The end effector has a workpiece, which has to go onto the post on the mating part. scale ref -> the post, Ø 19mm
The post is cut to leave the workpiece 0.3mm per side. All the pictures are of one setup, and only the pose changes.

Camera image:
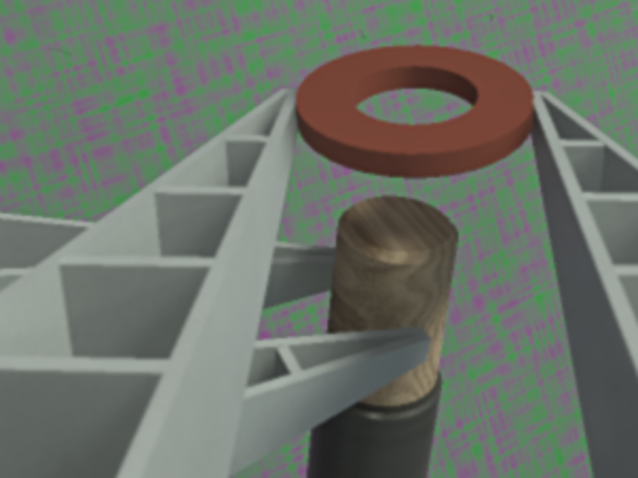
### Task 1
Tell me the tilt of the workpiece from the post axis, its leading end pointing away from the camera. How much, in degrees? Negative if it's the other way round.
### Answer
4
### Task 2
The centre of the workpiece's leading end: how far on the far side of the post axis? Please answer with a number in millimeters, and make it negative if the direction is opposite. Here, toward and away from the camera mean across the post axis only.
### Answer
5.9
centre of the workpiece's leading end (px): (414, 117)
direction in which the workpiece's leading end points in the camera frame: [0.02, 0.90, 0.43]
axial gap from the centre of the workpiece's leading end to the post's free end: 15.5 mm

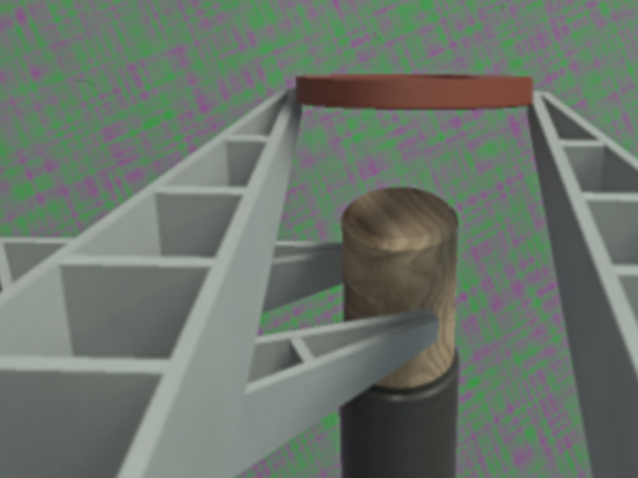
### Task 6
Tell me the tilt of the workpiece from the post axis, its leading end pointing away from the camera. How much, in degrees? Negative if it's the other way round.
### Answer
-21
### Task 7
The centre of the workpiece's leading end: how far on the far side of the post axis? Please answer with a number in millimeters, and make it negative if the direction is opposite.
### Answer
-0.5
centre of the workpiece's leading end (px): (414, 103)
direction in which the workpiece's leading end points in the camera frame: [0.00, 1.00, 0.01]
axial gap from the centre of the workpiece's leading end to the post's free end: 19.5 mm

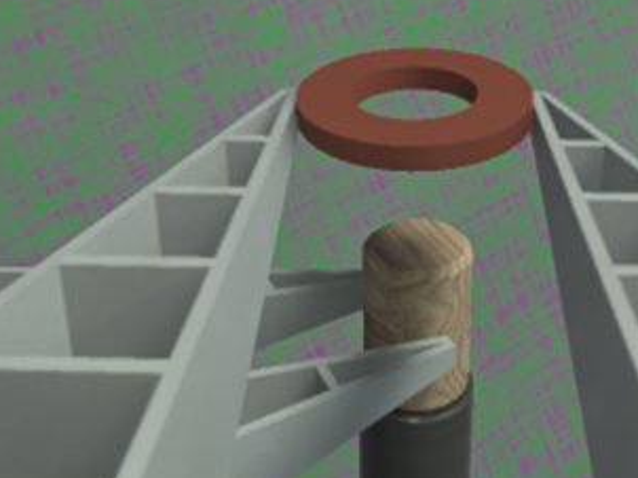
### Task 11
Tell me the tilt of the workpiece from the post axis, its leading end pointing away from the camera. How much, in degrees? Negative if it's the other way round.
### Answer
1
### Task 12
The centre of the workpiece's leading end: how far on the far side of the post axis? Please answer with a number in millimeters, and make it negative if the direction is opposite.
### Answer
-6.2
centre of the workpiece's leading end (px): (414, 115)
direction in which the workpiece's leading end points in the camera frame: [0.02, 0.92, 0.39]
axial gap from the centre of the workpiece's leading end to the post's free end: 26.8 mm

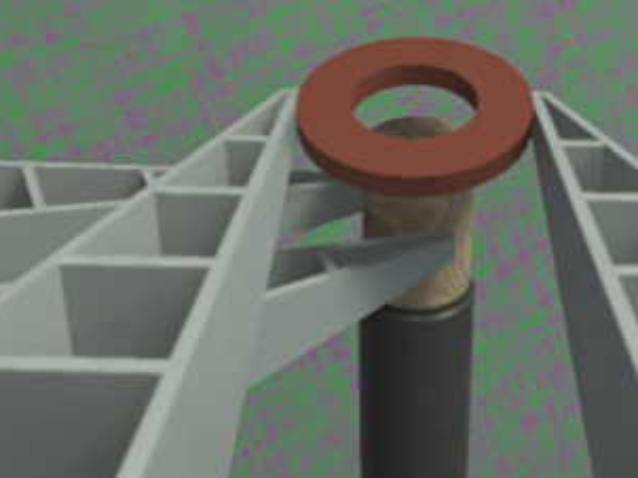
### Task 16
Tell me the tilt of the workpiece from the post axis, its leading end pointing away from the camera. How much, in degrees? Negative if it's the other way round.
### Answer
12
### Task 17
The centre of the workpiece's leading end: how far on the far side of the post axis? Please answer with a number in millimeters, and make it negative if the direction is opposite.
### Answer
-9.5
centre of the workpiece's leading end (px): (414, 121)
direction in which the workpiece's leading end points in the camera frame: [0.03, 0.83, 0.55]
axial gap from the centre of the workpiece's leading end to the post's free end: 7.3 mm

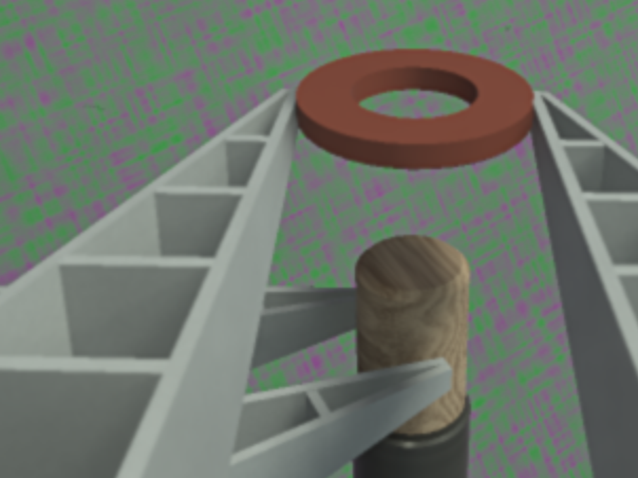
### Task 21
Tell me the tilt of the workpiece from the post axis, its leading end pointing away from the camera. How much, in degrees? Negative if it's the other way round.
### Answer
0
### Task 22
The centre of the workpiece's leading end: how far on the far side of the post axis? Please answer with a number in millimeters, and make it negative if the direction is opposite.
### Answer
0.0
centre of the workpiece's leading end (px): (414, 115)
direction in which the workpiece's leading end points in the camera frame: [0.00, 0.93, 0.37]
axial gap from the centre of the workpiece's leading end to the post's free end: 26.5 mm

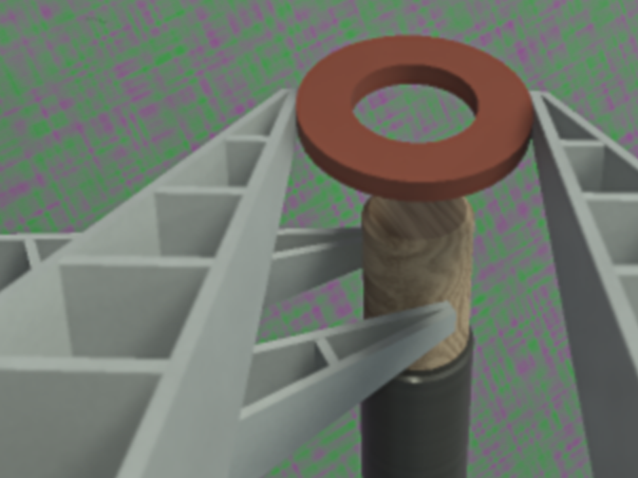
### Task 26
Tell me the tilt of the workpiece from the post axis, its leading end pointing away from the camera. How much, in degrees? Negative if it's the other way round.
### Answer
6
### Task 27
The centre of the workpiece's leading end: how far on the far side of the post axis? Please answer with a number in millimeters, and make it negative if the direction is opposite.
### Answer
-2.8
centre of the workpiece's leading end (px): (413, 122)
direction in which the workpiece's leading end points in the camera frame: [-0.02, 0.81, 0.58]
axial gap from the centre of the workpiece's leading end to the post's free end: 18.9 mm

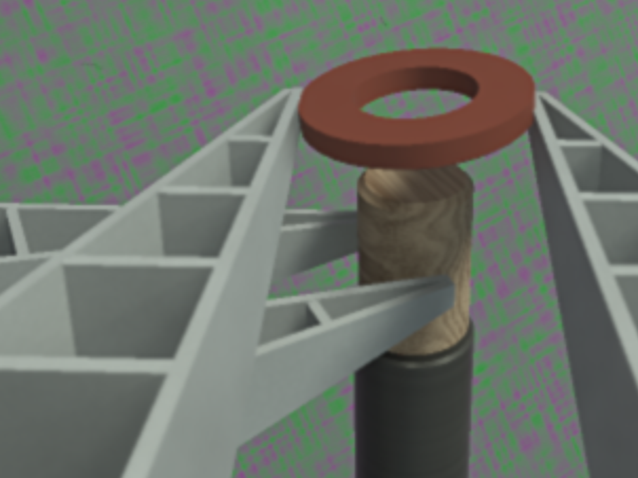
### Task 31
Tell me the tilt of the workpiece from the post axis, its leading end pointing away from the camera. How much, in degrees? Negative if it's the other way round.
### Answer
0
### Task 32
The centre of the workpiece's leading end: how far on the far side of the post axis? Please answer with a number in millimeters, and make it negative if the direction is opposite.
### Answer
-2.3
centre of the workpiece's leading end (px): (417, 115)
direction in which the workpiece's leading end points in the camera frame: [0.10, 0.92, 0.37]
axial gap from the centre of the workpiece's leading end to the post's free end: 12.1 mm
